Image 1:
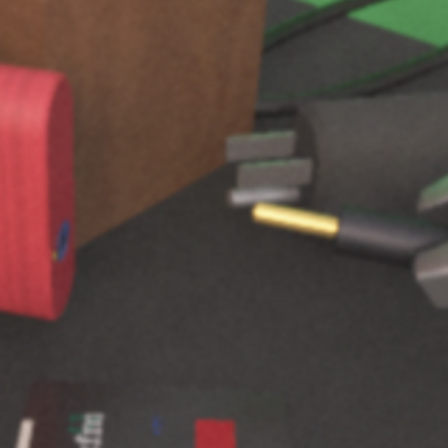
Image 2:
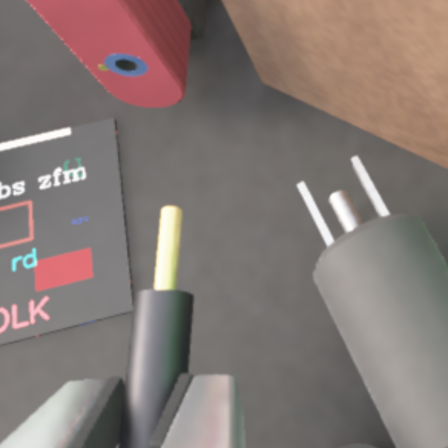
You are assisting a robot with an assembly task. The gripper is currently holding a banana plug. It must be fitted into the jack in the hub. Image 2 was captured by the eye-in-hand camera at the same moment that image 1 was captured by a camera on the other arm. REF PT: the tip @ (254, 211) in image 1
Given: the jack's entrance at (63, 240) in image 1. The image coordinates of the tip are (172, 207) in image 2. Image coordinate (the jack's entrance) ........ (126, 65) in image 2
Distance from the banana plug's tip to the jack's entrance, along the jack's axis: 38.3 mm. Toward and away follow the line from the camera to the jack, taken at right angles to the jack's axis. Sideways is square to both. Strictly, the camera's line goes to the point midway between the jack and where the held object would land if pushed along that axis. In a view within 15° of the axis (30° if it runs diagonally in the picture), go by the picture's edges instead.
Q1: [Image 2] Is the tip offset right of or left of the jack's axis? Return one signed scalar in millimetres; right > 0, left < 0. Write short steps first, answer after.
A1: Tip at (172, 207), jack at (126, 65)
Gap along the axis ≈ 38.3 mm
Pushed straight in, it lands at (185, 49)
Its miss has a component of 57.7 px right
Scale that way ≈ 4.9 px/mm
Offset = 57.7 / 4.9 = 11.8 mm
So: +11.8
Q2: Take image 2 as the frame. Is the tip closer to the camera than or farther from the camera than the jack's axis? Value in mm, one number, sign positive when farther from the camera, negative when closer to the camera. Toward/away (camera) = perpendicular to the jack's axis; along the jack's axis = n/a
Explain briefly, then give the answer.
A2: Image 2: tip at (172, 207), jack at (126, 65)
Image 1: tip at (254, 211), jack at (63, 240)
Let g be the gap along the axis, d the offset away from image 2's camera, and s the offset to the right in image 2
s ≈ 11.8 mm
In image 2 it looks 26.4 mm out along the axis: 0.84 g + 0.54 d - 0.02 s = 26.4
In image 1 it looks -13.1 mm across the axis (down is positive): 0.97 d - 0.25 s = -13.1
Solving: g = 38.4 mm, d = -10.5 mm
So: -10.5
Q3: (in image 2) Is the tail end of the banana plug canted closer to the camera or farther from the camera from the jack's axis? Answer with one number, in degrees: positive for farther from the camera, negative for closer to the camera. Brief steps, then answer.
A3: If it were straight, the banana plug would be seen about 68° from end-on
It's seen about 71° from end-on
Its tail end leans 71 - 68 = 3° farther from the camera, so its tip points closer to the camera
So: +3
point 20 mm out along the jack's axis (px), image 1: (154, 256)
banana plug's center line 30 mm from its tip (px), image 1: (395, 240)
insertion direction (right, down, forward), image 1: [-0.97, -0.15, 0.18]
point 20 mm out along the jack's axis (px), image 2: (116, 143)
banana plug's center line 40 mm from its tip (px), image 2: (154, 414)
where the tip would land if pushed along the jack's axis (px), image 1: (83, 183)
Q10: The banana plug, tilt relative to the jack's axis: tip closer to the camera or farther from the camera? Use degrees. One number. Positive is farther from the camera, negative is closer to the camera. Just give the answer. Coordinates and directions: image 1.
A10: 0
